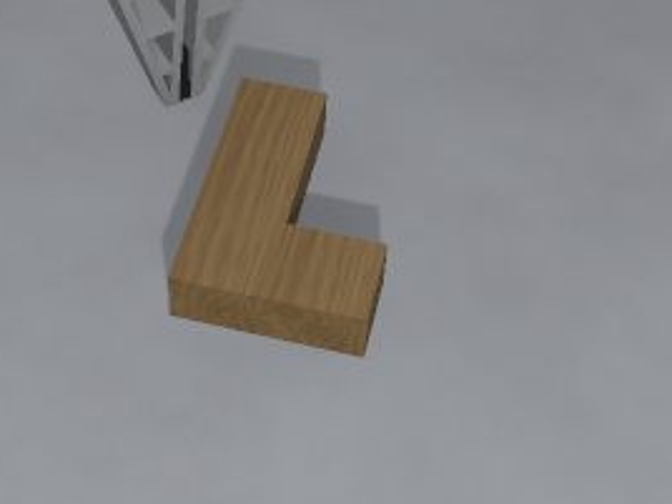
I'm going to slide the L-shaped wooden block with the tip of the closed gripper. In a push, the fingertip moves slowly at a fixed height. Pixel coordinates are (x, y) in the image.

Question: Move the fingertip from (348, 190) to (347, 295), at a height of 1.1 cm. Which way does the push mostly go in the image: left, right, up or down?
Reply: down

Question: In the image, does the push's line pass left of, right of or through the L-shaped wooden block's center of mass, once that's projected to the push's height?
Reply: Right of it

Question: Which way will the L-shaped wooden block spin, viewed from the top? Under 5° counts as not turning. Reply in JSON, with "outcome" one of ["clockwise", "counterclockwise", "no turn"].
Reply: {"outcome": "clockwise"}
